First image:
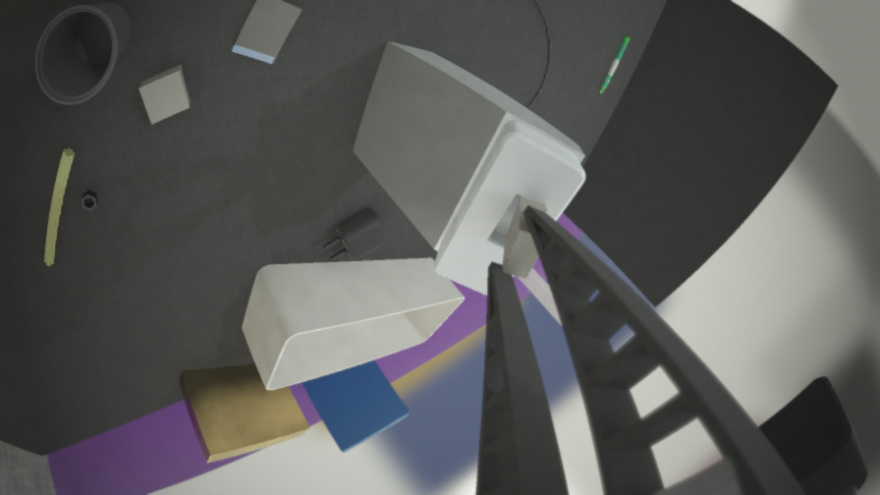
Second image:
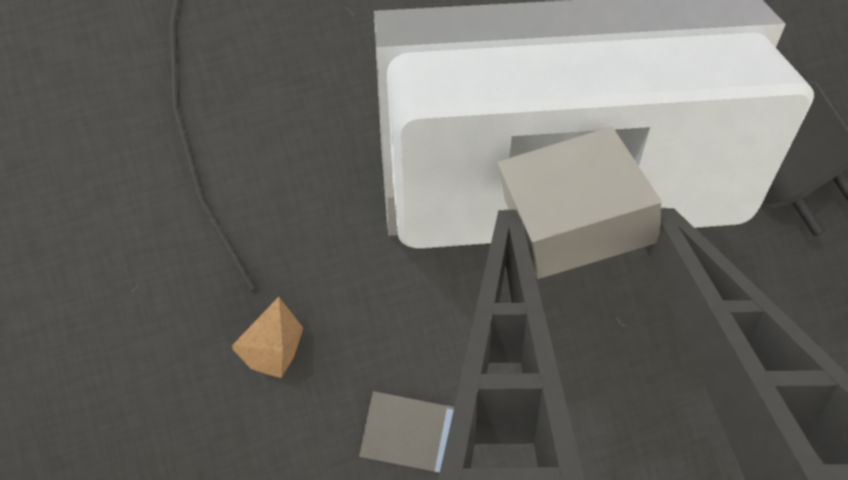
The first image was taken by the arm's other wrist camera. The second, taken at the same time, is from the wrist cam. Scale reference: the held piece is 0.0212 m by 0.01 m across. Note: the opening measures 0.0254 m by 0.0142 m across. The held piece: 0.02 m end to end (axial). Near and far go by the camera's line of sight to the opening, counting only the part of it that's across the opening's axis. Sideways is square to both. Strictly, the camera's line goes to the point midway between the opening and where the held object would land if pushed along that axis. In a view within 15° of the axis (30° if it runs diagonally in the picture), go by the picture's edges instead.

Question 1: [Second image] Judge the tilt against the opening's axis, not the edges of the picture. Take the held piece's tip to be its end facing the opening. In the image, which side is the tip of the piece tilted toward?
Left

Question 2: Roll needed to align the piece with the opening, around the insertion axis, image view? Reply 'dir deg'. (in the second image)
cw 12.7

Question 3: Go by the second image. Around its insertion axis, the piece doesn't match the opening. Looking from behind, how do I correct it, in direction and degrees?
Clockwise by 12.7°

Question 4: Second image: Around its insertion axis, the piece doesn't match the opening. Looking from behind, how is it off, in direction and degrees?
Counter-clockwise by 12.7°

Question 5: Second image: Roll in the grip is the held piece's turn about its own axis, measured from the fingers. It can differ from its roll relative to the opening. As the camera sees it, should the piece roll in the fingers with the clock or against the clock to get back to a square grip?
with the clock

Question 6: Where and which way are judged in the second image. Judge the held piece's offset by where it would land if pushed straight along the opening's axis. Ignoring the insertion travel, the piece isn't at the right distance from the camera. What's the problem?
It's too close to the camera.

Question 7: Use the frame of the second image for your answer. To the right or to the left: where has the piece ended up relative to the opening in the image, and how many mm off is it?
To the left, 3.3 mm

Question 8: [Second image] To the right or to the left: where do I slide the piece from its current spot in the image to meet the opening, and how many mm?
To the right, 3.3 mm

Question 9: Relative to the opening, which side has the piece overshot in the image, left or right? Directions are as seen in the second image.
Left
